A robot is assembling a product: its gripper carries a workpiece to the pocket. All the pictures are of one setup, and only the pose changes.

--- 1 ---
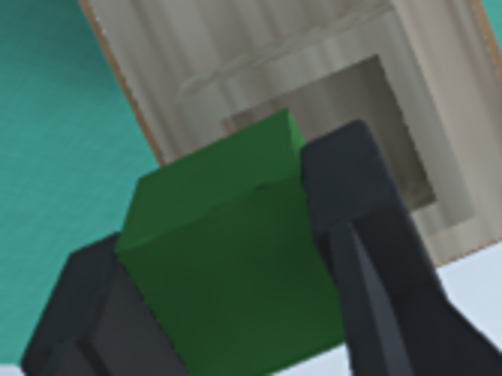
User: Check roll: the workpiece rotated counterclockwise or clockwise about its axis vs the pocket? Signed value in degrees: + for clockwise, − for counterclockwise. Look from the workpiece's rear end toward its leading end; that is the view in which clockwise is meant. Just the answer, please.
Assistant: -2.6
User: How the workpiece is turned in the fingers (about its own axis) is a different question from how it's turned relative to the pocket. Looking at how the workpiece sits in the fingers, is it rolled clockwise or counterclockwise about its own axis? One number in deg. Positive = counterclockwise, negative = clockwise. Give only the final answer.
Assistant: 0.0
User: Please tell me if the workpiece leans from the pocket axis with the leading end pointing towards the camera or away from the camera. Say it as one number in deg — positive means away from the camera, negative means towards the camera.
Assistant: 0.4

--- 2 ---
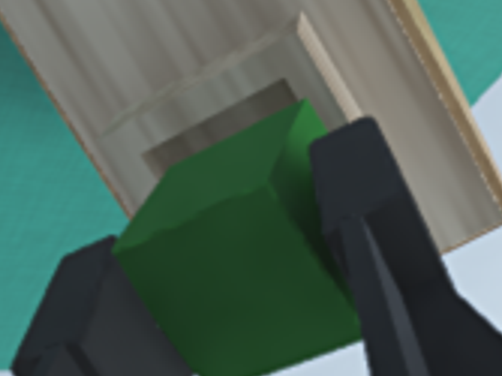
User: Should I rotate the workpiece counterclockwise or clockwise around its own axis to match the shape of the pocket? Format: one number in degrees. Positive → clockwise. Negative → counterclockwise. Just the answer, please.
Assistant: 1.4
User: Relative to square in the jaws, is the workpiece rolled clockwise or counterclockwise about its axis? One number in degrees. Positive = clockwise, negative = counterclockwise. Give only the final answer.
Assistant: -5.4
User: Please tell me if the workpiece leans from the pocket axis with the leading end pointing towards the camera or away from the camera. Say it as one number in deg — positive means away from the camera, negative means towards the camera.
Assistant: -5.3

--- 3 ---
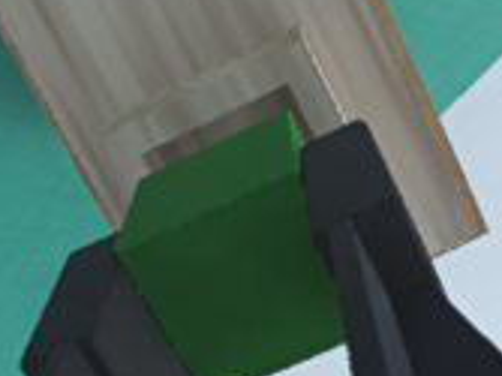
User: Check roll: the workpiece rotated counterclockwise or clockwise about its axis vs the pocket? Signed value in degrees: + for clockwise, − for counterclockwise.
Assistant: 0.0
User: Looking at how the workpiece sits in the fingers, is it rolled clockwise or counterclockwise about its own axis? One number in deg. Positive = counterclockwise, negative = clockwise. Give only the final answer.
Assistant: 0.0
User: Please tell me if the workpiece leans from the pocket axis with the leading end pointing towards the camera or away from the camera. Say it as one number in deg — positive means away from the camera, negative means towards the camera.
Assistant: 0.0

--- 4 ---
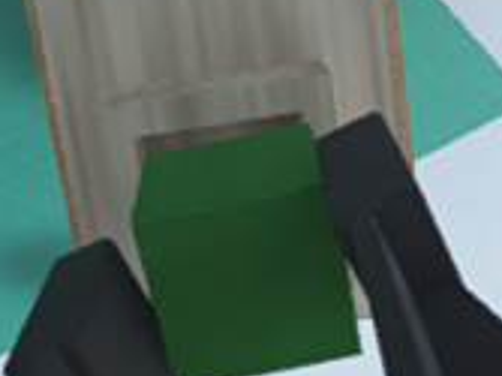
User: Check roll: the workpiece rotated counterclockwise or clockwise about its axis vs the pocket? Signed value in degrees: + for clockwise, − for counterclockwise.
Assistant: -3.2
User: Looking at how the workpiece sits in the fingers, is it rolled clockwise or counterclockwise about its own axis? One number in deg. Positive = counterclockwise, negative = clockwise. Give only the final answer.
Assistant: -15.2
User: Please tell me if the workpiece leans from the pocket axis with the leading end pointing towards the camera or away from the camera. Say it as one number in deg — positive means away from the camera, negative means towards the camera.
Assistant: -0.4
